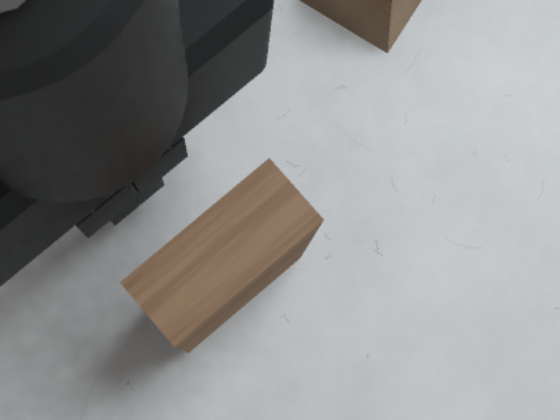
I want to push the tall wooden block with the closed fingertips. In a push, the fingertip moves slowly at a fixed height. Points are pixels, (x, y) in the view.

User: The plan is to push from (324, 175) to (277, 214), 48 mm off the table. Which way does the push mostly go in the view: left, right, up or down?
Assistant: left

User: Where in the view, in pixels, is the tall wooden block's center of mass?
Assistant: (223, 268)

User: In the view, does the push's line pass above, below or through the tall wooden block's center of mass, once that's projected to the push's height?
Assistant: Through it

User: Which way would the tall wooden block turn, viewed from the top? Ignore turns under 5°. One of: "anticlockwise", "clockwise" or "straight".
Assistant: straight
